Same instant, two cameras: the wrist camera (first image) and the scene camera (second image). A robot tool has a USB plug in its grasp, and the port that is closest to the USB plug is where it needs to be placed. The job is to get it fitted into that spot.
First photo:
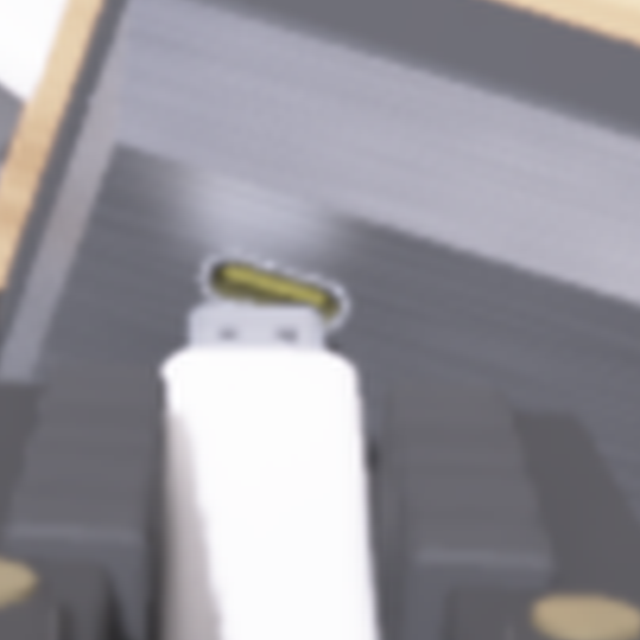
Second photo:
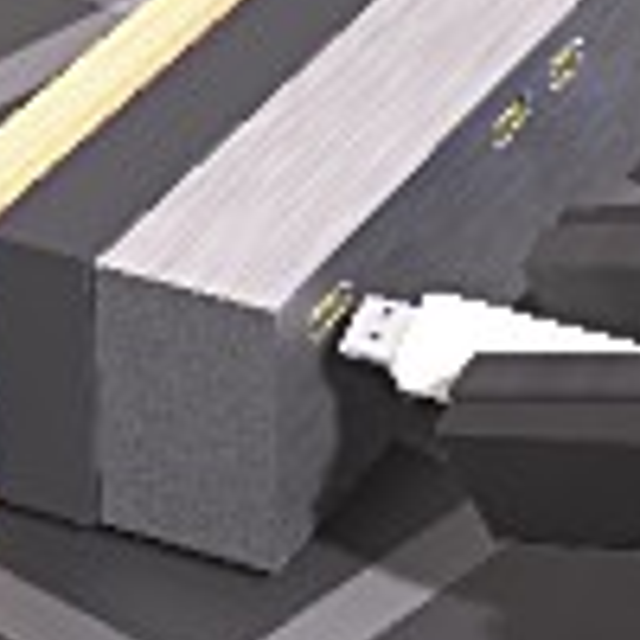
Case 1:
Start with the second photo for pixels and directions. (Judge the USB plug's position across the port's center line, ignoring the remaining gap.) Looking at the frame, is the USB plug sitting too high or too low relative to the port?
Too low
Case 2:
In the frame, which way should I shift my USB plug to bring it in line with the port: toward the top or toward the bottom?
top
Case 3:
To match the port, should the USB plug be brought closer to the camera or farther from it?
Farther
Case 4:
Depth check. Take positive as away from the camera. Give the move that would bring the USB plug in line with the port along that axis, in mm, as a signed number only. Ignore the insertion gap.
+1
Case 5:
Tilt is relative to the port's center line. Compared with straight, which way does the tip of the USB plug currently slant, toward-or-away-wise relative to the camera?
Toward the camera
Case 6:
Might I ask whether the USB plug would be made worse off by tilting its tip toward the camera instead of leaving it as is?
Yes
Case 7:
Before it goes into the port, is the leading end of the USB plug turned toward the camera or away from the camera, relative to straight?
toward
